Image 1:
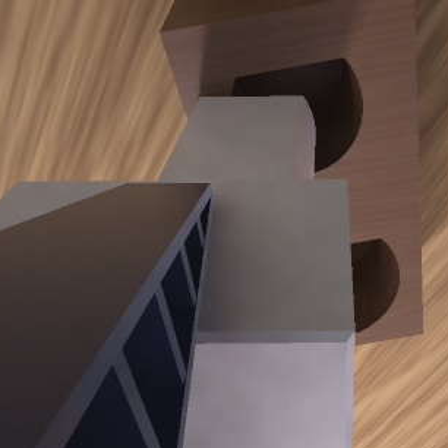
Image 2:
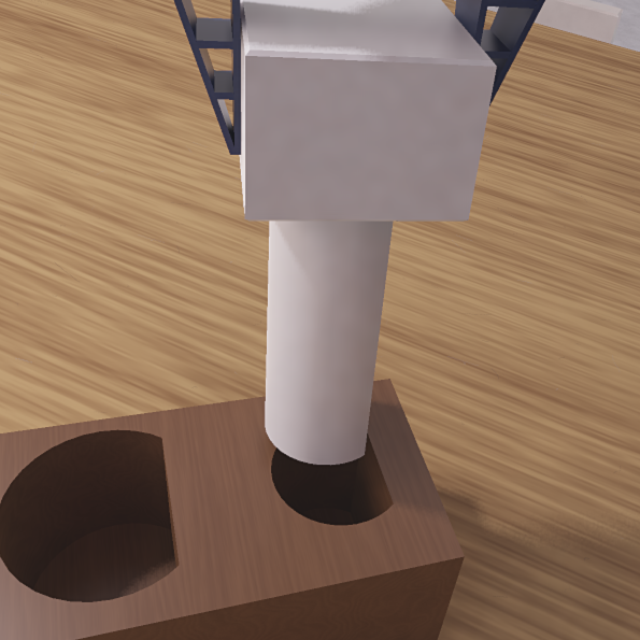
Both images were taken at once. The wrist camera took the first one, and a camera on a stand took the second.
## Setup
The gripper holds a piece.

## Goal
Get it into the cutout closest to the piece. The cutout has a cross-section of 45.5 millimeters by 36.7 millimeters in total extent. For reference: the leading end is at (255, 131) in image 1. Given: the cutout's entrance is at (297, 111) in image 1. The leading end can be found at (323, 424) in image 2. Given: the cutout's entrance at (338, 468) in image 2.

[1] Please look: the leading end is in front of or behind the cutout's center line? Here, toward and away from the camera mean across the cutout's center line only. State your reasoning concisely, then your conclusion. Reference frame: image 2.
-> Image 2: leading end at (323, 424), cutout at (338, 468)
Image 1: leading end at (255, 131), cutout at (297, 111)
Let g be the gap along the axis, d the offset away from image 2's camera, and s the offset to the right in image 2
s ≈ -6.7 mm
In image 2 it looks 14.1 mm out along the axis: 0.62 g + 0.79 d + 0.02 s = 14.1
In image 1 it looks -15.0 mm across the axis (right is positive): -0.95 d + 0.32 s = -15.0
Solving: g = 5.7 mm, d = 13.5 mm
Answer: behind

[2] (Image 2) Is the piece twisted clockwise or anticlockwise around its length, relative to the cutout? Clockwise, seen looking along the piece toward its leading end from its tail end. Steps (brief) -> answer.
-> Across its leading end, its midline runs from (281, 426) to (365, 422)
Matched to the cutout, that would run from (282, 430) to (364, 419)
So it's rolled about 8° clockwise
Answer: clockwise

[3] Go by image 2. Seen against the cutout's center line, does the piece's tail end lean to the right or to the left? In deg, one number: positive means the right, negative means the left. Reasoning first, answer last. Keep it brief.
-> Leading end at (323, 424)
50 mm back along its center line: (333, 306)
If it were straight, that would be at (334, 317)
The difference has a component of 2.6 px to the left
At about 3.25 px/mm, that's 2.6 / 3.25 = 0.8 mm
Its tail end leans asin(0.8 / 50) = 1° that way, so its leading end points to the right
Answer: -1

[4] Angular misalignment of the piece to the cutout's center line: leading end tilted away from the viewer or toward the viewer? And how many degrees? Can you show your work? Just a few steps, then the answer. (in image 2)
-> If it were straight, the piece would be seen about 41° from end-on
It's seen about 47° from end-on
Its tail end leans 47 - 41 = 6° away from the viewer, so its leading end points toward the viewer
Answer: toward, 6°
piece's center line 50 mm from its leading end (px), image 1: (237, 202)
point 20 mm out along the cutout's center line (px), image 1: (301, 134)
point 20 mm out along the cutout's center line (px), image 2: (343, 429)
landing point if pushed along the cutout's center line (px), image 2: (322, 435)
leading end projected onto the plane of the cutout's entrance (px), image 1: (255, 125)
